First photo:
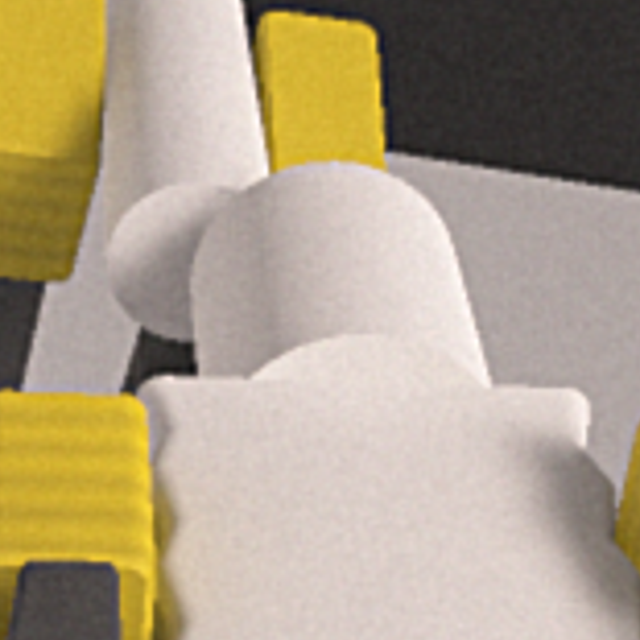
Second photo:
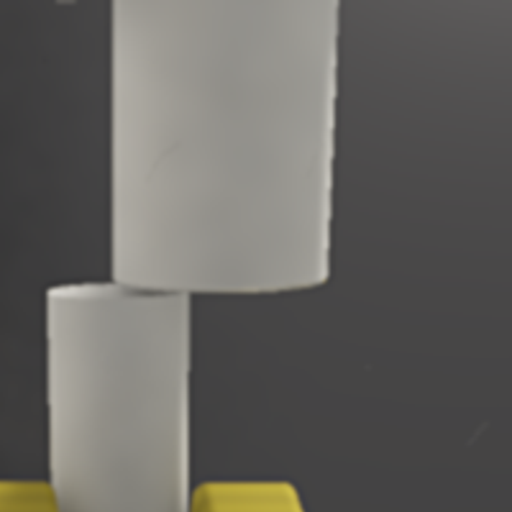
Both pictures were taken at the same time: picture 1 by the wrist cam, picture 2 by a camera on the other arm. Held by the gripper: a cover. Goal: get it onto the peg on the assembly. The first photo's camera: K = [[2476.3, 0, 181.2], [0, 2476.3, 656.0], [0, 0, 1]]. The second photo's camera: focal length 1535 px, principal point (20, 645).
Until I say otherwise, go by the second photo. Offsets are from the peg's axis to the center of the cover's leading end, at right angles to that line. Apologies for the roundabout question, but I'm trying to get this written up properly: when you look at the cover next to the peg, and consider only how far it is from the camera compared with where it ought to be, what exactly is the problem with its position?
It's too far from the camera
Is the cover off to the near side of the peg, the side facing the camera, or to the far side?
far
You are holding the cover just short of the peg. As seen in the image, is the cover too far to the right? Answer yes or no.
Yes
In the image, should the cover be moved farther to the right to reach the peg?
No
